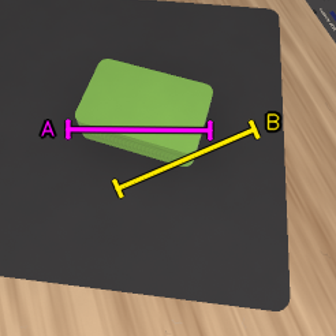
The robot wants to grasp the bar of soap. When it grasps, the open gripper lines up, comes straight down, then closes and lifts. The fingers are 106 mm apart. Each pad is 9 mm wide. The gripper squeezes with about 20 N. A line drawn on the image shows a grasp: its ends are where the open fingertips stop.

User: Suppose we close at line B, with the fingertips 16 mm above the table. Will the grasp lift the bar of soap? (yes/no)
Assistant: no
